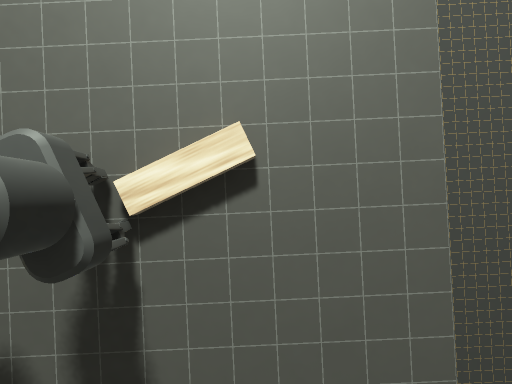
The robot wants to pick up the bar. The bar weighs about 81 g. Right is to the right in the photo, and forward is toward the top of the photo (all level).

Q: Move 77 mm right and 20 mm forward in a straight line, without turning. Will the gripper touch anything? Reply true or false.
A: true
